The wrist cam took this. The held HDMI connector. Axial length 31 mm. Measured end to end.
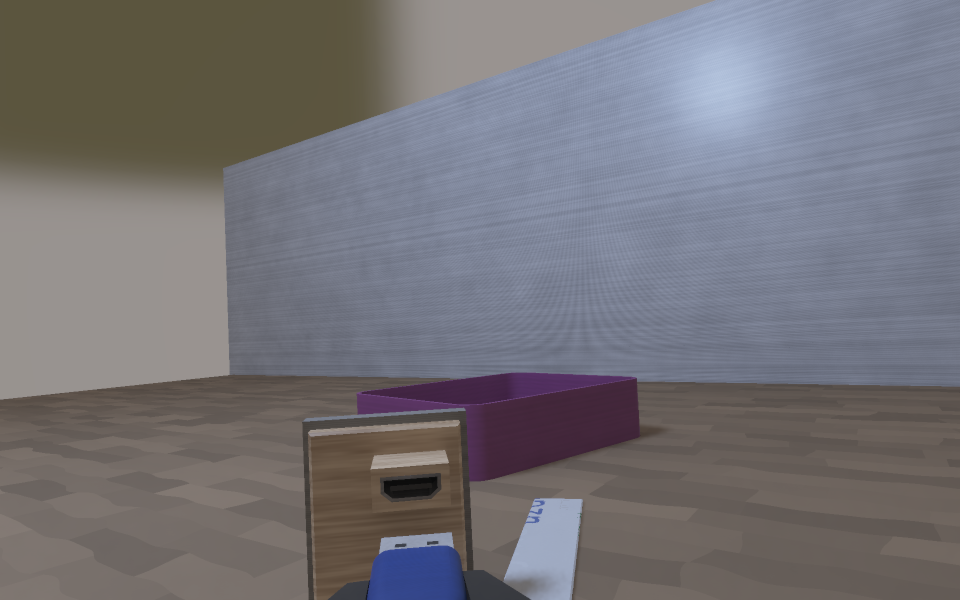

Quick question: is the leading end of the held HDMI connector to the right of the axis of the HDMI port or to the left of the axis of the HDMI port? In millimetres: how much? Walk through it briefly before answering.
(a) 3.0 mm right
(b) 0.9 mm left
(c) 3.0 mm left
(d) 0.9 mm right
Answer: Leading end at (417, 545), HDMI port at (411, 487)
Gap along the axis ≈ 41.2 mm
Pushed straight in, it lands at (414, 489)
Its miss has a component of 3.3 px right
Scale that way ≈ 3.73 px/mm
Offset = 3.3 / 3.73 = 0.9 mm
So: d
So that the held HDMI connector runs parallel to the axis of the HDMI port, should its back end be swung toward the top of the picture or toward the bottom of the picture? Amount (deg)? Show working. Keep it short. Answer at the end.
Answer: Leading end at (417, 545)
10 mm back along its center line: (417, 570)
If it were straight, that would be at (418, 565)
The difference has a component of 4.8 px toward the bottom of the picture
At about 5.55 px/mm, that's 4.8 / 5.55 = 0.9 mm
Its back end leans asin(0.9 / 10) = 5° that way, so its leading end points toward the top of the picture
So: Up, 5 degrees
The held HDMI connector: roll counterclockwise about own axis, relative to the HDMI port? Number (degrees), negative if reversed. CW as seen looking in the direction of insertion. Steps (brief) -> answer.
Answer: Across its leading end, its midline runs from (381, 548) to (452, 542)
Matched to the HDMI port, that would run from (381, 548) to (452, 542)
So it's rolled about 0°
So: 0
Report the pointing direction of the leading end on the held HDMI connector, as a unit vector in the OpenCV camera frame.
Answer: [-0.10, -0.04, 0.99]
